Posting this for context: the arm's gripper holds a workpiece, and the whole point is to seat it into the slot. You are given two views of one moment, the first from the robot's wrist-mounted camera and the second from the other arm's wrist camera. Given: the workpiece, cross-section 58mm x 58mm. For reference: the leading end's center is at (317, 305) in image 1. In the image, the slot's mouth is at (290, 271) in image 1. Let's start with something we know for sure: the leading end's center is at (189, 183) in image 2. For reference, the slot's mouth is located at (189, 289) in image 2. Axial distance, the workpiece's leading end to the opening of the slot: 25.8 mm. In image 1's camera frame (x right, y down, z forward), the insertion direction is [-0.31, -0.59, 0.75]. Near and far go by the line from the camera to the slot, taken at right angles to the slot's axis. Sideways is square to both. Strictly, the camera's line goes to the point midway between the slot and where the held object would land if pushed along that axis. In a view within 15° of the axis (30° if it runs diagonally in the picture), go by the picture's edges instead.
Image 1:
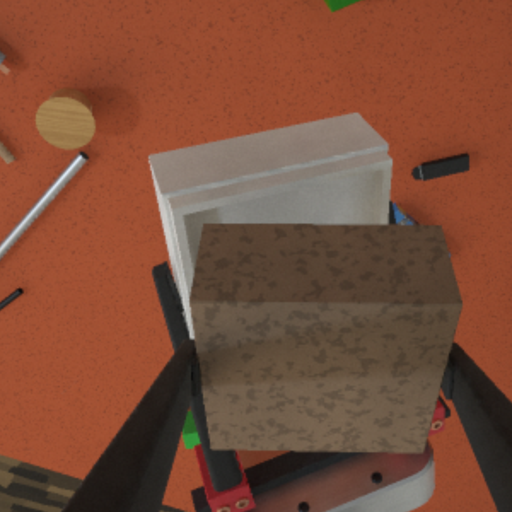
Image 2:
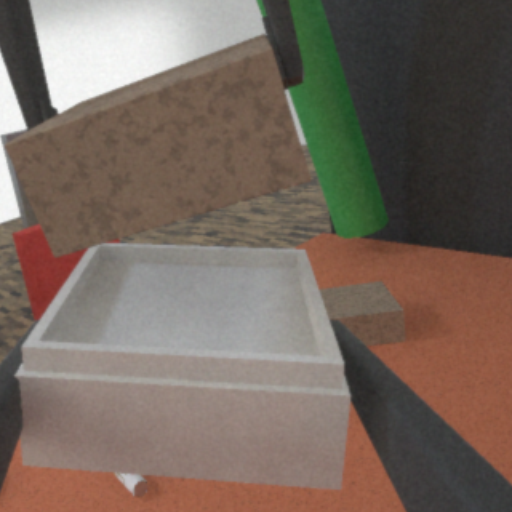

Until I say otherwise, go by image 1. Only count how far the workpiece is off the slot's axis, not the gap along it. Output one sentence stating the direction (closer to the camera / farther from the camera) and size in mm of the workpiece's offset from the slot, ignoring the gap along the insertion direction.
The workpiece is 8.4 mm closer to the camera.
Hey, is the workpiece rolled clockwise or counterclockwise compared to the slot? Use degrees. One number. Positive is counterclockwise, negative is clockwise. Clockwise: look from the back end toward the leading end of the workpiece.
-2.1
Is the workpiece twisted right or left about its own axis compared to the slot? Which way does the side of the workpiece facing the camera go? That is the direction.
Right
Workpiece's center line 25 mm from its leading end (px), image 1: (320, 379)
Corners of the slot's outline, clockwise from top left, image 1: (182, 215), (383, 169), (374, 314), (209, 361)
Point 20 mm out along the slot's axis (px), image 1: (313, 313)
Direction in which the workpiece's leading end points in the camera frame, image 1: [0.03, -0.66, 0.75]
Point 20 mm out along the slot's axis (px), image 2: (190, 214)
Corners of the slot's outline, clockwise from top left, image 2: (99, 245), (296, 252), (327, 356), (38, 341)
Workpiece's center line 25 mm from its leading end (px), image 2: (155, 90)
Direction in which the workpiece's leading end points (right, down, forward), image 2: [0.35, 0.90, 0.28]
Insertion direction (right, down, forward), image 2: [0.01, 0.95, 0.30]
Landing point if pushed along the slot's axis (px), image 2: (188, 276)
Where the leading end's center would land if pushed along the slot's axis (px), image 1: (287, 250)
